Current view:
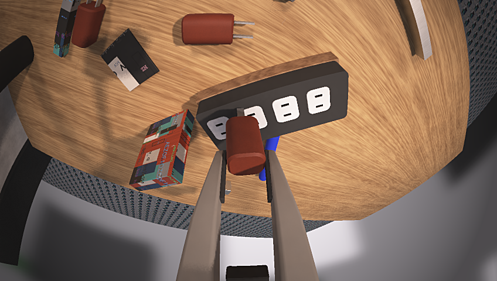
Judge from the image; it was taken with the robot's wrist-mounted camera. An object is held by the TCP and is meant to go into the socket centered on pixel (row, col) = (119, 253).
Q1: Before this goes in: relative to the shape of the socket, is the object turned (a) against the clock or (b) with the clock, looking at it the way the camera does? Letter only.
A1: b
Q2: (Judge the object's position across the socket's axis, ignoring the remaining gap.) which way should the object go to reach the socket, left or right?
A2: right
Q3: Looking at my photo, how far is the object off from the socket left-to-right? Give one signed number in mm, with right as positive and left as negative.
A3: -11.7 mm
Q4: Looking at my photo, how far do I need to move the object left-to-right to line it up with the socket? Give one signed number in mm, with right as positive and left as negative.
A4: +11.7 mm
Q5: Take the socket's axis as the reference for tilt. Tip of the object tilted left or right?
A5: Left
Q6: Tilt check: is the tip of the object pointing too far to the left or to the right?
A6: left
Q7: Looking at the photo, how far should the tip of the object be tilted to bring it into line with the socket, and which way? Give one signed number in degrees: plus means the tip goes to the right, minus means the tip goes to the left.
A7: 2.8°
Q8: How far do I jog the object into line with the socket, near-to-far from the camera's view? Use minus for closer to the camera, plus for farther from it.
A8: +9.5 mm
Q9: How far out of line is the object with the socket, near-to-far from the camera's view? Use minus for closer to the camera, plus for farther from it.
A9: -9.5 mm
